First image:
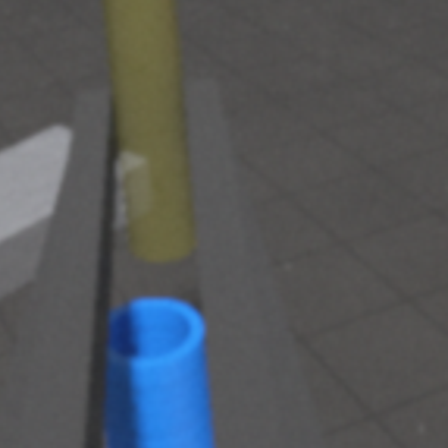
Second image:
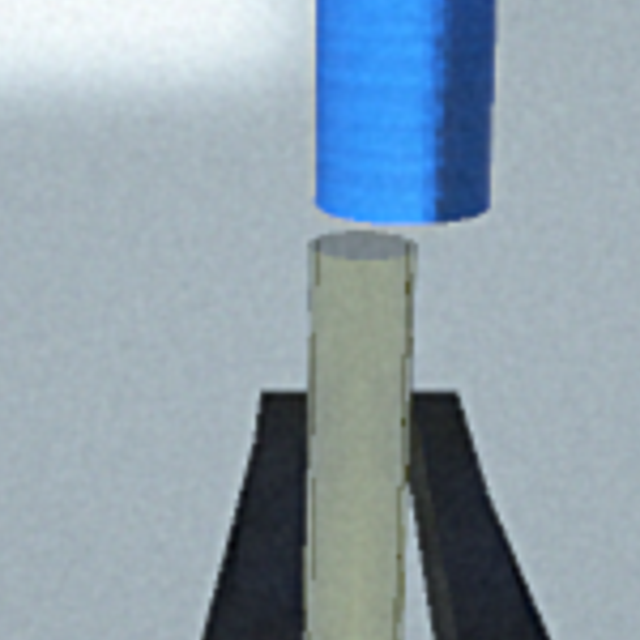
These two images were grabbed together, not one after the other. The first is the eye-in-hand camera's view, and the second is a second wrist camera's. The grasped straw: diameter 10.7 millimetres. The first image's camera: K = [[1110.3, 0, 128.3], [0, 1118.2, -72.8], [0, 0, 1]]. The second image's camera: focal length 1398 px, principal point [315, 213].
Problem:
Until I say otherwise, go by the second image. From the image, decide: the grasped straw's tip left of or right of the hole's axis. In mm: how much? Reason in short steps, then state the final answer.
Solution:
Tip at [362, 245], hole at [401, 203]
Gap along the axis ≈ 6.9 mm
Pushed straight in, it lands at [363, 177]
Its miss has a component of 38.6 px left
Scale that way ≈ 10.58 px/mm
Offset = 38.6 / 10.58 = 3.6 mm
Final answer: 3.6 mm left
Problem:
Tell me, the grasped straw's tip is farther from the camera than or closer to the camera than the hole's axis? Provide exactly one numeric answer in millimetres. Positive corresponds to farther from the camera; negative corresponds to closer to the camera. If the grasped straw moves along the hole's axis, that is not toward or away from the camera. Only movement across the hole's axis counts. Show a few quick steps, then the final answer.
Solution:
The second image: tip at [362, 245], hole at [401, 203]
The first image: tip at [163, 243], hole at [147, 331]
Let g be the gap along the axis, d the offset away from the second image's camera, and s the offset to the right in the second image
s ≈ -3.6 mm
In the second image it looks 4.2 mm out along the axis: 0.97 g - 0.22 d = 4.2
In the first image it looks 12.1 mm out along the axis: 0.82 g + 0.57 d + 0.01 s = 12.1
Solving: g = 6.9 mm, d = 11.4 mm
Final answer: 11.4
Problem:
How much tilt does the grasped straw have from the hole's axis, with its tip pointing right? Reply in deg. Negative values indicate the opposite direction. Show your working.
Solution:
Tip at [362, 245]
30 mm back along its center line: [356, 519]
If it were straight, that would be at [358, 522]
The difference has a component of 2.6 px left
At about 9.53 px/mm, that's 2.6 / 9.53 = 0.3 mm
Its rear end leans asin(0.3 / 30) = 1° that way, so its tip points right
Final answer: 1
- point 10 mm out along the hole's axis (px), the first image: [140, 269]
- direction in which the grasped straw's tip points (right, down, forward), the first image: [0.10, 0.97, 0.23]
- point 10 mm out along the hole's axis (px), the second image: [399, 309]
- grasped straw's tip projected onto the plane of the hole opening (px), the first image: [167, 283]
